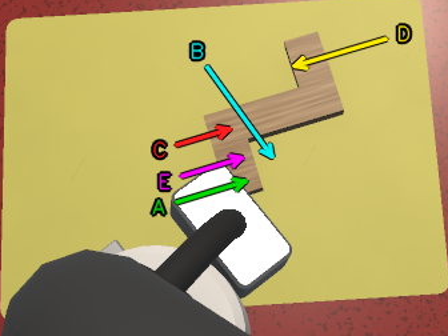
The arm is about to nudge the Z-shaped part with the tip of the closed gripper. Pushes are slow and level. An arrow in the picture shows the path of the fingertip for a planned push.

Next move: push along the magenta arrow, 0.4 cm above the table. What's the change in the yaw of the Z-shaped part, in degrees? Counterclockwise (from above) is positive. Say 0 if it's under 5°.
9

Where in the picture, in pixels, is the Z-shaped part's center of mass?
[273, 115]

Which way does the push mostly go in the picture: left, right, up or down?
right

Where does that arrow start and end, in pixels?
From [181, 176] to [241, 157]
